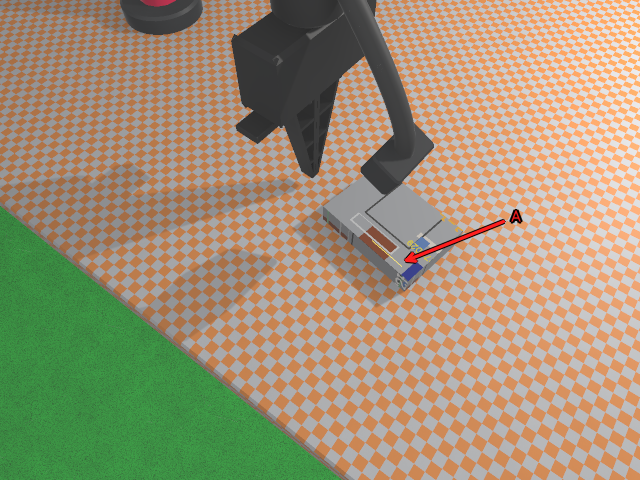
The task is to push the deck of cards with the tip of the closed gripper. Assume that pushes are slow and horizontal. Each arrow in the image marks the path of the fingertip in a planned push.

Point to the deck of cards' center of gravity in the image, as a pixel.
[390, 224]
